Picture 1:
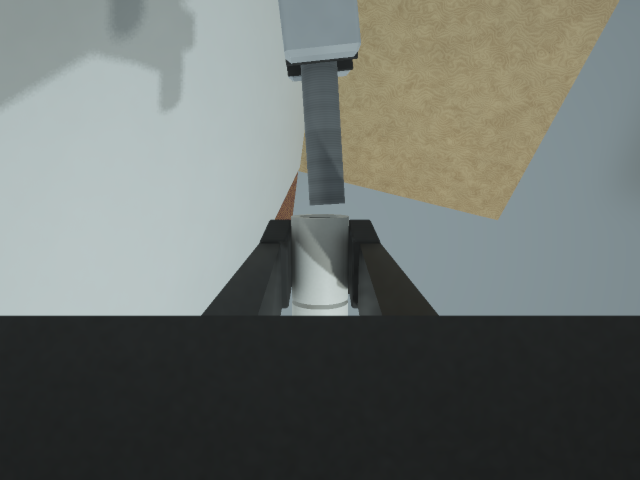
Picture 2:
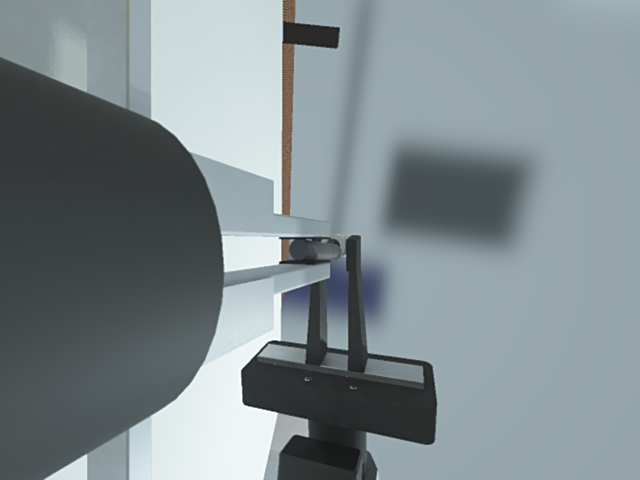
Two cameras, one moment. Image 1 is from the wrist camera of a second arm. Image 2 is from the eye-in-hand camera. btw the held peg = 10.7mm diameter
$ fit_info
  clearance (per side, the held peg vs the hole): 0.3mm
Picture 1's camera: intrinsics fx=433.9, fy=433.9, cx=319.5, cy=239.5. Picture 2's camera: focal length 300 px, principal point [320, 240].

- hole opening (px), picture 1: [320, 216]
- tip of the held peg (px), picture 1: [327, 204]
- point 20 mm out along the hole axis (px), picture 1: [320, 150]
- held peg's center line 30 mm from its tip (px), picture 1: [321, 102]
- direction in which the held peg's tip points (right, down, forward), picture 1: [0.06, 1.00, 0.08]
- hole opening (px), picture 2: [332, 246]
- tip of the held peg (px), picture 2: [334, 252]
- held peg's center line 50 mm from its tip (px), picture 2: [306, 249]
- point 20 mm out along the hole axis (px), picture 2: [324, 247]
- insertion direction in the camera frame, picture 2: [0.28, 0.00, 0.96]
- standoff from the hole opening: 3.9 mm
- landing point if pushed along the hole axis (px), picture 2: [335, 251]
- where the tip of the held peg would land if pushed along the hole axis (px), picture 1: [327, 217]
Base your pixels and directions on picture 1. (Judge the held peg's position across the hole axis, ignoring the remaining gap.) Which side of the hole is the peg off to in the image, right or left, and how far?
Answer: Right, 2.3 mm
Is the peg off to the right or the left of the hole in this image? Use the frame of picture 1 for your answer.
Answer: The right
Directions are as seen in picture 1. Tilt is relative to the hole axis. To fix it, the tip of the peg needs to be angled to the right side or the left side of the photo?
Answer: It needs to be angled to the left side.
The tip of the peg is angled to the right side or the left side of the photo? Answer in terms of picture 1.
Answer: It is angled to the right side.
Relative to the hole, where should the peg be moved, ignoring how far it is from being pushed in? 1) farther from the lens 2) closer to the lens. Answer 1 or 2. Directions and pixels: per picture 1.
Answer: 1
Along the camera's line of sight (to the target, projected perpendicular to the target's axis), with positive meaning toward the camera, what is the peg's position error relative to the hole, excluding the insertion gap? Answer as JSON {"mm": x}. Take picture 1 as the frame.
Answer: {"mm": 3.6}
